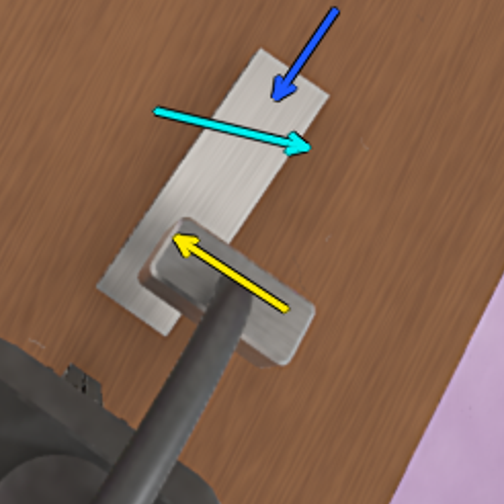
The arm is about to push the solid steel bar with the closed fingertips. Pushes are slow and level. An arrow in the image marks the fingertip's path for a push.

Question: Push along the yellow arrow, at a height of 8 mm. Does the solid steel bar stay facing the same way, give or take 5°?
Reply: No.

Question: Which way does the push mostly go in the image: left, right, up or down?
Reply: left

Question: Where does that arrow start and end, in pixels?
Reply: From (285, 309) to (177, 238)
